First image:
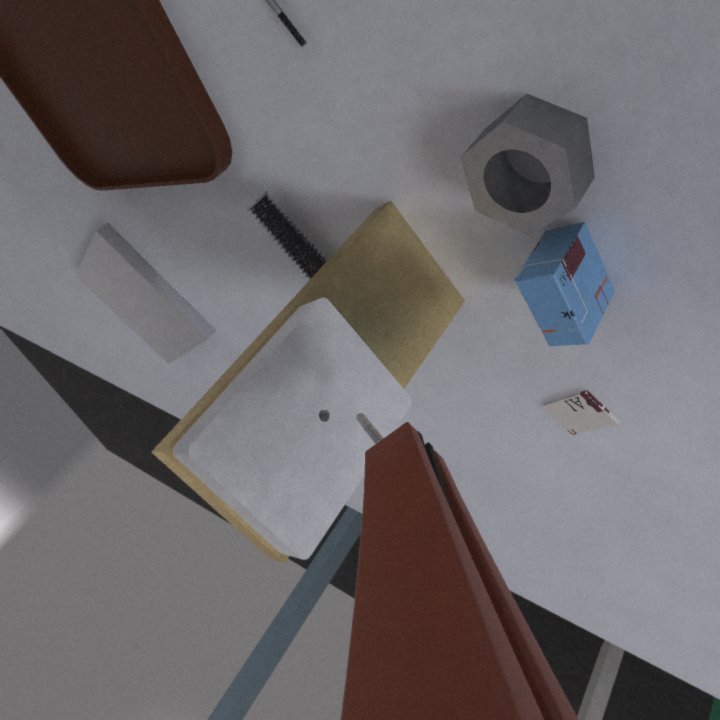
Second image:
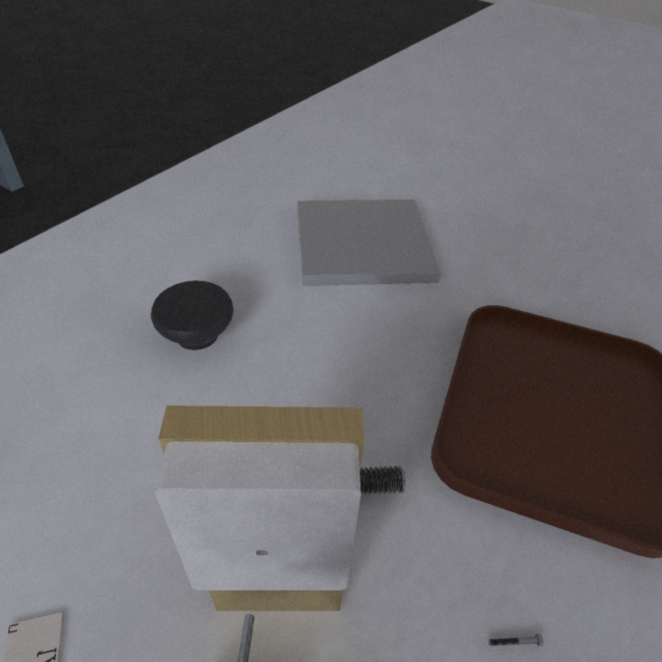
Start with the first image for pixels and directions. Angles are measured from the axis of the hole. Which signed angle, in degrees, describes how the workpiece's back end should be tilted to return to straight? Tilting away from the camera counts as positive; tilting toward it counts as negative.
+22°
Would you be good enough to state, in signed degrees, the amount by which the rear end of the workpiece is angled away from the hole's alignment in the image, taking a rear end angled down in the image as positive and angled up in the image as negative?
+20°
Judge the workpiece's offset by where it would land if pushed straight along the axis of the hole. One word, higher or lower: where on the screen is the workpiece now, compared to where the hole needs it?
lower
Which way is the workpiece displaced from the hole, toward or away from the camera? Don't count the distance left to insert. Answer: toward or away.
away
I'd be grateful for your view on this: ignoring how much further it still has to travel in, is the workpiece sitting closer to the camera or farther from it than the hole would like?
farther
